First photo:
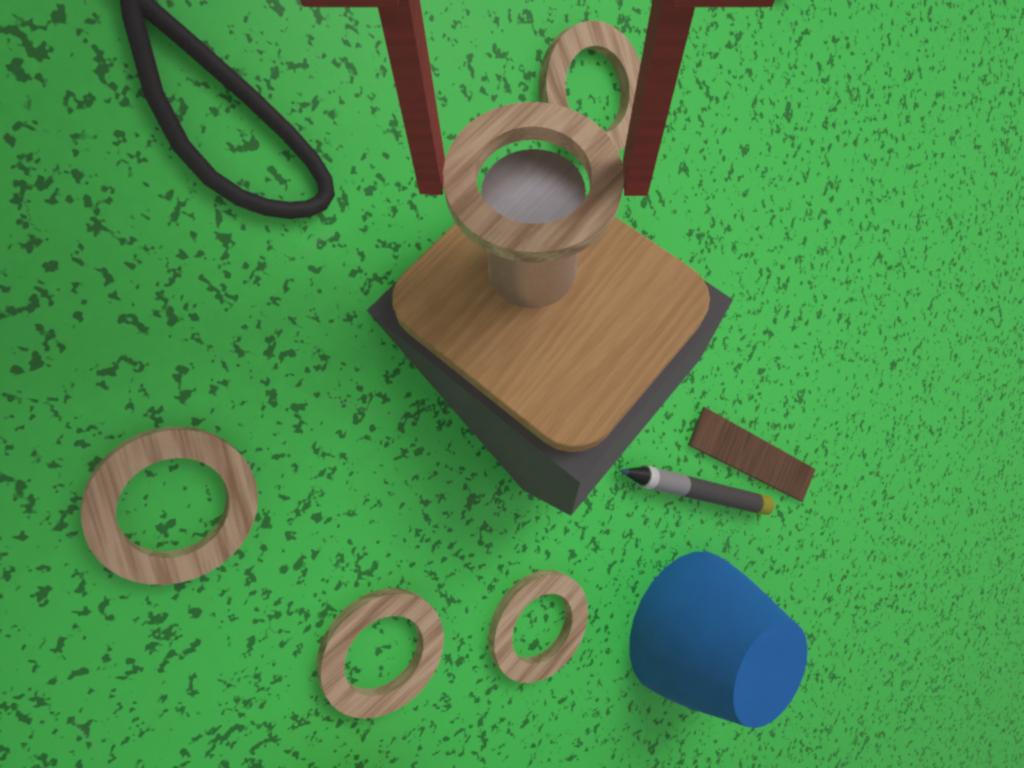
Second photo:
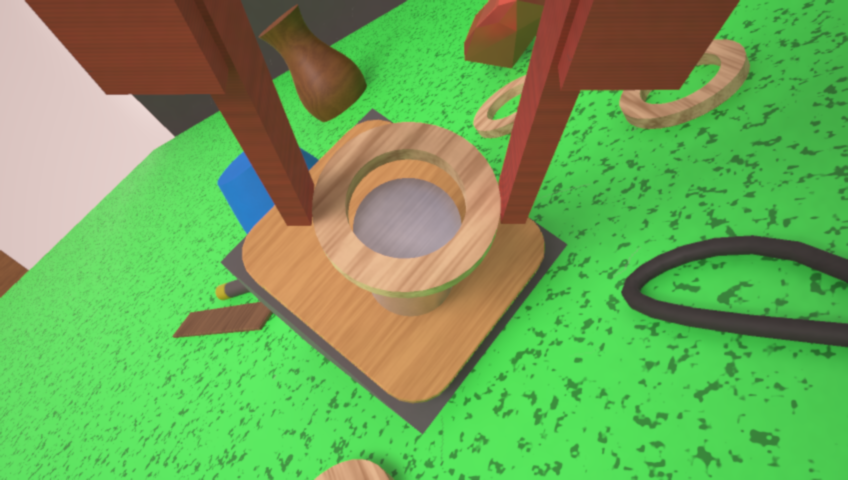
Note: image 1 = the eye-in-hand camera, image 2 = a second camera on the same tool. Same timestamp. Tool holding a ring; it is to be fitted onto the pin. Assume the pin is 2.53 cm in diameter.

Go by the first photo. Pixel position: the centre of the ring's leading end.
[532, 186]
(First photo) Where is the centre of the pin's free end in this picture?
[533, 190]
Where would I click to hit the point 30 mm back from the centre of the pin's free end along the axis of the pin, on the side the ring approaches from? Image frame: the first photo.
[534, 98]
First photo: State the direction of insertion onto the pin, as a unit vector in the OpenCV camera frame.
[0.02, 0.37, 0.93]
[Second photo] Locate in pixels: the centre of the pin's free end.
[407, 226]
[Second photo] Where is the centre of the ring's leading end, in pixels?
[407, 210]
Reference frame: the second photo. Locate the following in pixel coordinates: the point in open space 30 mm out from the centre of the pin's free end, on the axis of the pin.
[402, 163]
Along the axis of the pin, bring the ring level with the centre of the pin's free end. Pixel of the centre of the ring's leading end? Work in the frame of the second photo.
[407, 218]
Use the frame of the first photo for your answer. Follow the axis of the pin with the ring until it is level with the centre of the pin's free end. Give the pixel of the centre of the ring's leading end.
[532, 197]
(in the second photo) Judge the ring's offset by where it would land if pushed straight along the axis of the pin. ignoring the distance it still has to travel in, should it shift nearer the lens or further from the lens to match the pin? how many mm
nearer the lens, 2.0 mm
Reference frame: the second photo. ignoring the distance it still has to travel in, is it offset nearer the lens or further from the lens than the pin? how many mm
further from the lens, 2.0 mm
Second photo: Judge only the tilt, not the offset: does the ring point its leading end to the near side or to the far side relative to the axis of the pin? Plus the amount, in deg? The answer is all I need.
Near side, 1°
